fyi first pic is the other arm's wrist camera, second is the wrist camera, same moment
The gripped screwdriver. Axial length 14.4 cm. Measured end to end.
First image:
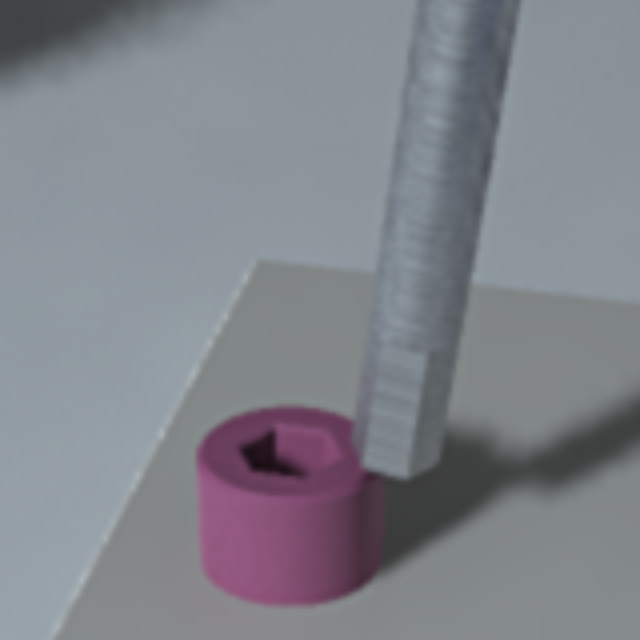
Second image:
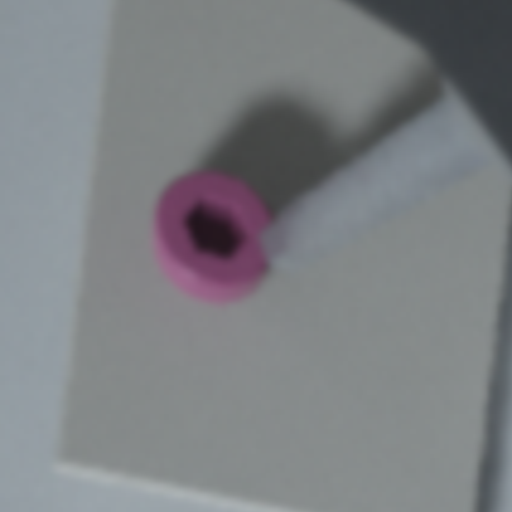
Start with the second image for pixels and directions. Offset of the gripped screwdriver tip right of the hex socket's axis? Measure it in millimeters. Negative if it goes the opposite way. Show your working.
Tip at [285, 245], hex socket at [216, 227]
Gap along the axis ≈ 0.5 mm
Pushed straight in, it lands at [284, 246]
Its miss has a component of 71.0 px right
Scale that way ≈ 10.47 px/mm
Offset = 71.0 / 10.47 = 6.8 mm
Answer: +6.8
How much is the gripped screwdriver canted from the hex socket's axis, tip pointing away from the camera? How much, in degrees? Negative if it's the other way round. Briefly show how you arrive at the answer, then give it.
Tip at [285, 245]
50 mm back along its center line: [421, 159]
If it were straight, that would be at [341, 91]
The difference has a component of 25.2 px closer to the camera
At about 11.35 px/mm, that's 25.2 / 11.35 = 2.2 mm
Its back end leans asin(2.2 / 50) = 3° that way, so its tip points farther from the camera
Answer: +3
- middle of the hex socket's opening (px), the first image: [289, 450]
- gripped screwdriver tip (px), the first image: [393, 456]
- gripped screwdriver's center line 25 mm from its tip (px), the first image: [450, 109]
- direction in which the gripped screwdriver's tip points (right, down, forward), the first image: [-0.15, 0.70, 0.70]
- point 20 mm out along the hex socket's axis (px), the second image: [229, 172]
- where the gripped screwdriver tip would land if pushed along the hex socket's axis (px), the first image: [393, 463]
